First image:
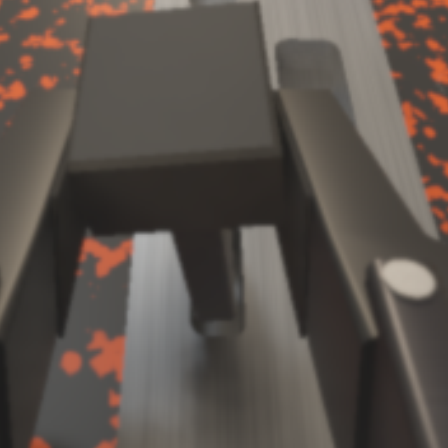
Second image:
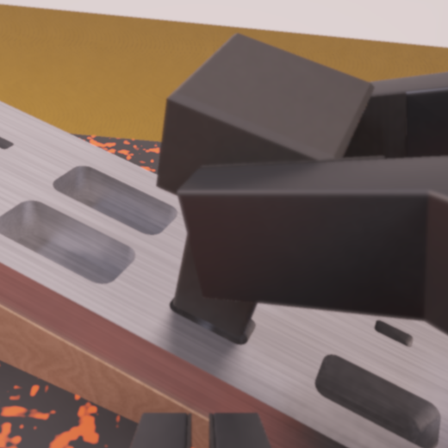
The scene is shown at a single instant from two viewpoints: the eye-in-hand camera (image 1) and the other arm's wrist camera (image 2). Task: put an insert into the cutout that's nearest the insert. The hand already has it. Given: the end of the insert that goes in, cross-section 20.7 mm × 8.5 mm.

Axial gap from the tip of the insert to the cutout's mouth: 2.5 mm
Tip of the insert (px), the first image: [213, 267]
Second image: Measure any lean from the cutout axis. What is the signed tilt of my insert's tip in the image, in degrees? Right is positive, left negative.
2°
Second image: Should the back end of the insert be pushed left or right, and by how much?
Right, 2°
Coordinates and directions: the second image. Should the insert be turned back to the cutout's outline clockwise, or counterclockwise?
clockwise
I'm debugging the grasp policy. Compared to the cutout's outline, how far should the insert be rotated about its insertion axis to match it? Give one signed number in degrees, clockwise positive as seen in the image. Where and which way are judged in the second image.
2°
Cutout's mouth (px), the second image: [212, 314]
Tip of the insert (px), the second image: [212, 310]
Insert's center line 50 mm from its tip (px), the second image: [258, 157]
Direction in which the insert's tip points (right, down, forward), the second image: [-0.16, 0.62, 0.77]
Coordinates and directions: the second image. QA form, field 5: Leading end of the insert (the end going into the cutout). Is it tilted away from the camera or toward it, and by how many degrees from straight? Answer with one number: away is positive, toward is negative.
7°
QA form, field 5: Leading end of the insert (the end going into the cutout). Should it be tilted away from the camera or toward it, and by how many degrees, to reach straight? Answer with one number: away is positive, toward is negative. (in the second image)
-7°
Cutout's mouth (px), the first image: [217, 274]
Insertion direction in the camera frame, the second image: [-0.22, 0.70, 0.68]
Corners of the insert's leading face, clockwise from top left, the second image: [185, 283], [253, 315], [241, 338], [171, 304]
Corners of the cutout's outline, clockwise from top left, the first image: [191, 220], [241, 221], [246, 337], [189, 335]
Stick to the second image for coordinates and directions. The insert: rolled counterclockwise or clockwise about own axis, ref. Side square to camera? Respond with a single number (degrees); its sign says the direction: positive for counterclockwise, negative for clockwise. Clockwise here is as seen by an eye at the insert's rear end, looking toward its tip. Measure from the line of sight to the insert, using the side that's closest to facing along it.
-10
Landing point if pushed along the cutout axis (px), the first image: [212, 272]
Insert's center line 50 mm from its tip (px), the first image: [183, 130]
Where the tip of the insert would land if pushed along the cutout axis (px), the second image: [210, 316]
